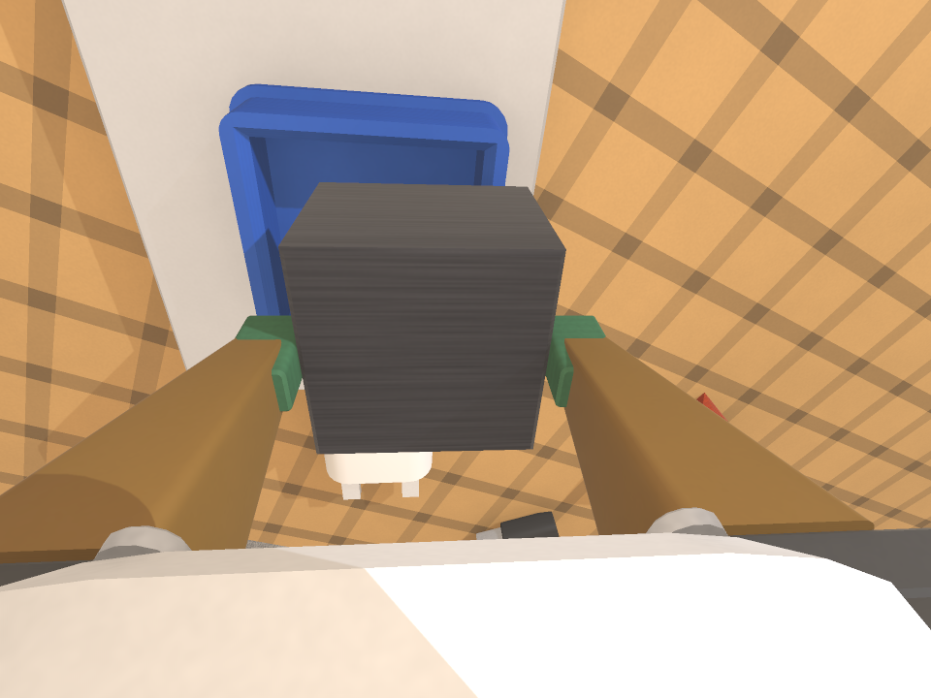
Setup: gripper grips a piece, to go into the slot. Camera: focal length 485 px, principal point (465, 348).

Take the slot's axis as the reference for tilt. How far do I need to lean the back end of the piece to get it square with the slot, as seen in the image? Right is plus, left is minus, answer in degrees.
2°

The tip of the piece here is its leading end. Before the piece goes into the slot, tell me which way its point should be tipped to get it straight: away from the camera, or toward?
Toward

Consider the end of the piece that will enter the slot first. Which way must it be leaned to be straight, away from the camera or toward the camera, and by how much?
Toward the camera, 3°

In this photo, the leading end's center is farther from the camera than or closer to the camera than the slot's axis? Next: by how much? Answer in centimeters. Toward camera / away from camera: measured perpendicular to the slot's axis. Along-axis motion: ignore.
0.2 cm farther

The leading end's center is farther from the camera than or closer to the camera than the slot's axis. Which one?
Farther

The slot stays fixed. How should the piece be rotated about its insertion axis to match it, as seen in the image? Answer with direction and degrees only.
clockwise 2 degrees

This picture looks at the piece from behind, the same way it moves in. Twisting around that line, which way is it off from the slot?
Counterclockwise.

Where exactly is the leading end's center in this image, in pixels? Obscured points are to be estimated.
(425, 276)

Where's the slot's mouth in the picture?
(373, 254)

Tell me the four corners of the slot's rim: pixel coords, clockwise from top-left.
(246, 139), (486, 153), (466, 338), (281, 337)

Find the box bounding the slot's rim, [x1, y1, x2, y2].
[246, 139, 486, 338]

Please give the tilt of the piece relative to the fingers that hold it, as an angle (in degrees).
0

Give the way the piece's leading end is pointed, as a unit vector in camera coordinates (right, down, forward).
[-0.07, -0.56, 0.83]

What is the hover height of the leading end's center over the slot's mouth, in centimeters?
0.5

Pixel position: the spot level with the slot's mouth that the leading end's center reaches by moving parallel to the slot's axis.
(425, 266)
